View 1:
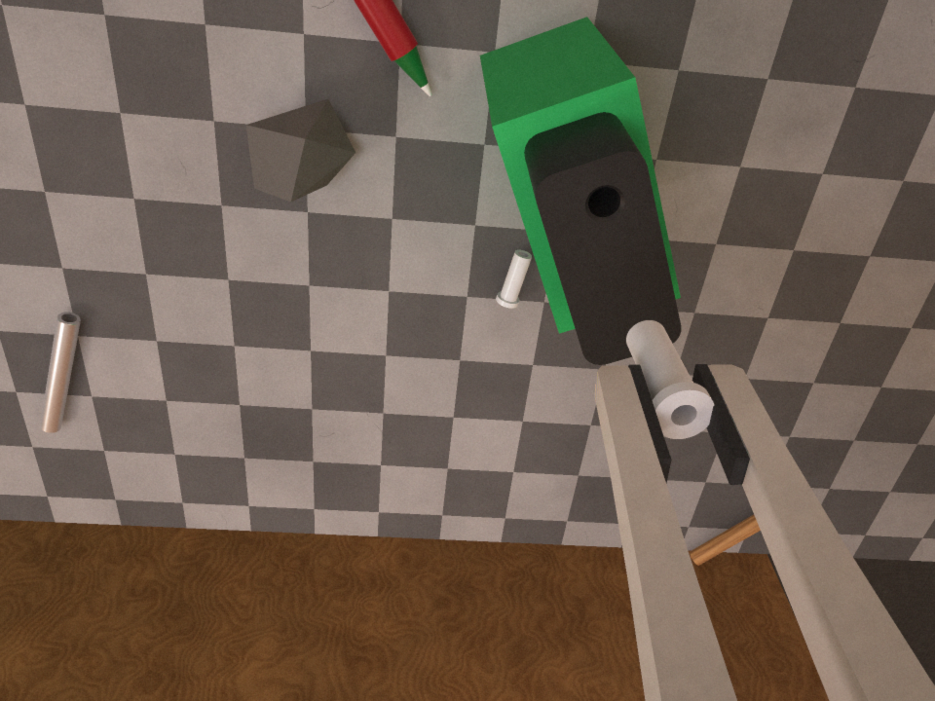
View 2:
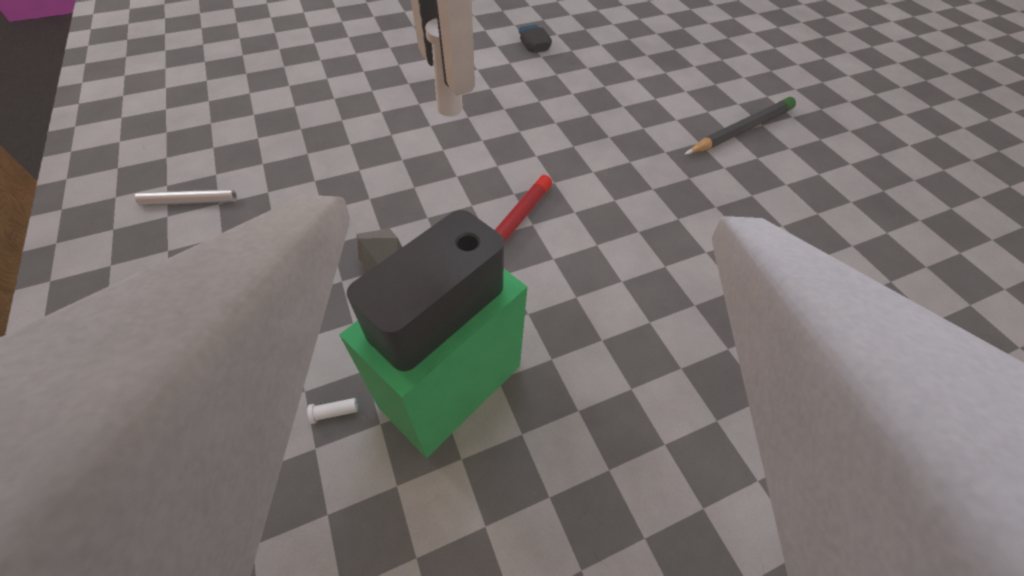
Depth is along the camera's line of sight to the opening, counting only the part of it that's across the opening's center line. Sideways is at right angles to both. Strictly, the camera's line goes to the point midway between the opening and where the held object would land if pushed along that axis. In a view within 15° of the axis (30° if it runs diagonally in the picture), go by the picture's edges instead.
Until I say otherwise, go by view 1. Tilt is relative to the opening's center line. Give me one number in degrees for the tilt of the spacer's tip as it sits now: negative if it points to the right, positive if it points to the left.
+2°
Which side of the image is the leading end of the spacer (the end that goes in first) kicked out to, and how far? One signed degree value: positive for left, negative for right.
2°
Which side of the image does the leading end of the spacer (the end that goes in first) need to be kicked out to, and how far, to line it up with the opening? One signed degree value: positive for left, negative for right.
-2°
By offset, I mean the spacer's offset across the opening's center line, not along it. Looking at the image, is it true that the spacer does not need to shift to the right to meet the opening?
No
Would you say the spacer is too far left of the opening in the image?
Yes
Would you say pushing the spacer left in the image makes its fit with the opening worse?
Yes
